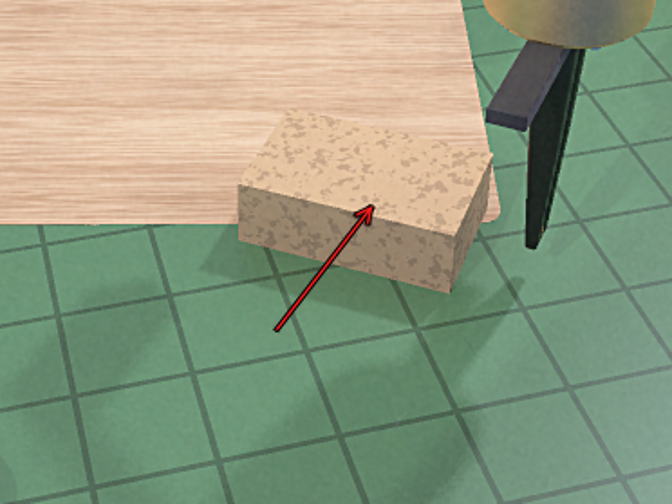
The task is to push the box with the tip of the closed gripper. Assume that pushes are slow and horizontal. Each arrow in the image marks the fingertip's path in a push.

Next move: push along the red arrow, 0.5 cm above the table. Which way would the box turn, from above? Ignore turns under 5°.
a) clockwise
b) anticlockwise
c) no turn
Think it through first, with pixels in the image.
The push goes from [276, 329] to [370, 207].
In the image, it goes mostly up.
The center of mass is at [365, 196]. Projected to the push's height, it's at [365, 214].
The push's line passes through the center of mass.
Pushing up, through the center of mass, slides it with almost no turn.
Answer: c
